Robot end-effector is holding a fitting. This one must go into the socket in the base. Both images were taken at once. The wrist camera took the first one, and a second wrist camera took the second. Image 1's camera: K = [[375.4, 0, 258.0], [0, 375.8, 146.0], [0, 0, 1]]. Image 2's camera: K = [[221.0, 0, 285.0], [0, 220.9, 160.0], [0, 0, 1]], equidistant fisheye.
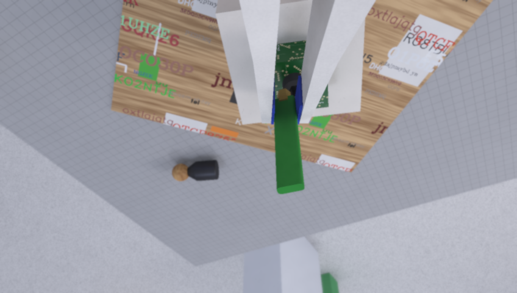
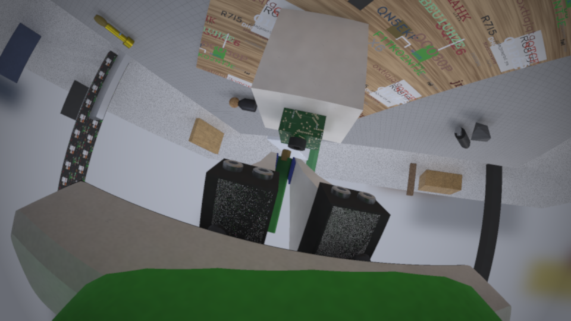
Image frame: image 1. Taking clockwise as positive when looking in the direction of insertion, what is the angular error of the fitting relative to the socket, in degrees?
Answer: -9°
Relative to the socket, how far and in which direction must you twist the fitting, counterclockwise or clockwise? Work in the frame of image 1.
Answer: Twist it 9° clockwise.
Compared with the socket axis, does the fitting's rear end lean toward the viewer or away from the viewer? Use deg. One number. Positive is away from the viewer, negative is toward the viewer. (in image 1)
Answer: 0
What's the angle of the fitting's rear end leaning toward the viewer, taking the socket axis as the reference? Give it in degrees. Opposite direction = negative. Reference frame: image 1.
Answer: 0
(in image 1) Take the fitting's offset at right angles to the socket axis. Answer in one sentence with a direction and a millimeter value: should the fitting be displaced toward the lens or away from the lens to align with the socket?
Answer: It should be displaced 2.3 mm away from the lens.
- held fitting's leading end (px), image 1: x=283, y=93
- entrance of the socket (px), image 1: x=295, y=91
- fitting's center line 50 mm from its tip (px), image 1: x=288, y=163
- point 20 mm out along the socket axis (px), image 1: x=298, y=115
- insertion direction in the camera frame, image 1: [0.00, -0.71, 0.71]
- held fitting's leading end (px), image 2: x=286, y=150
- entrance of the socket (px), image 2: x=296, y=147
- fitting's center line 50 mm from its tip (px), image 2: x=272, y=213
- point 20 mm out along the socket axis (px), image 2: x=290, y=172
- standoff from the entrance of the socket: 4.2 mm
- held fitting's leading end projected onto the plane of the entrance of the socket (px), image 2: x=288, y=145
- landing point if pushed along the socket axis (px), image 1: x=283, y=88
